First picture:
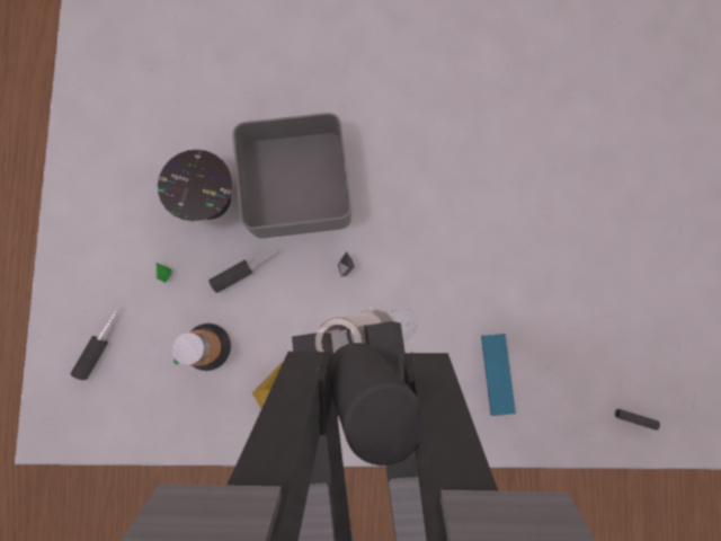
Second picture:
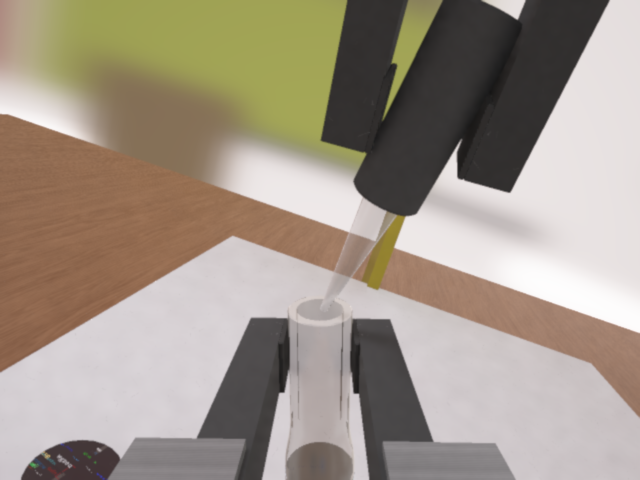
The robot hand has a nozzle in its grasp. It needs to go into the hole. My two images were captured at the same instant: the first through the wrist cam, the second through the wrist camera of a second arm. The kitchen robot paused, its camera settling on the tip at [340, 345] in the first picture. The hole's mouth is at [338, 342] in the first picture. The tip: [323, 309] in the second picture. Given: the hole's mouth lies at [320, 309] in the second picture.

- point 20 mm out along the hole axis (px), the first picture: [321, 347]
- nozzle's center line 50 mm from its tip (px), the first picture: [358, 376]
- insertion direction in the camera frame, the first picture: [0.27, 0.05, 0.96]
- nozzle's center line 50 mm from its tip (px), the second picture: [396, 175]
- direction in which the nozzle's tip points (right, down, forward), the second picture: [-0.40, 0.81, 0.44]
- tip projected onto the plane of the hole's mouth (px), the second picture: [323, 311]
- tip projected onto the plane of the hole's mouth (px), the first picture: [340, 345]
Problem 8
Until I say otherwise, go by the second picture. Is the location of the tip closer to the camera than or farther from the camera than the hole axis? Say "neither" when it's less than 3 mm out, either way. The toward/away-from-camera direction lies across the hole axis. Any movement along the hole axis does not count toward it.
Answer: neither
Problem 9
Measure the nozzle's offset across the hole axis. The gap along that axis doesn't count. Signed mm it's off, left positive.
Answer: -1.1 mm
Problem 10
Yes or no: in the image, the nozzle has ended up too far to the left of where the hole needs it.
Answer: No
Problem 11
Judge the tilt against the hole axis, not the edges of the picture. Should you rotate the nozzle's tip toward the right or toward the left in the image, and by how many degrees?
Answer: Toward the right, 23°
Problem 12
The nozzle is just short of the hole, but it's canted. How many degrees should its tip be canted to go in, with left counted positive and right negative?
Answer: -23°
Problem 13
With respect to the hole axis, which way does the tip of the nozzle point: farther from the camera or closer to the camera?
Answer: farther
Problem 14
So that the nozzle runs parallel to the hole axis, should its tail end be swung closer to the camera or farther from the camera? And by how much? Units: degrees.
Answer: farther, 11°
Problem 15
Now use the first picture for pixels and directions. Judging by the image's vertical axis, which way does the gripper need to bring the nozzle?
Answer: Up
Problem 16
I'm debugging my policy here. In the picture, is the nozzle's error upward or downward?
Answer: Downward
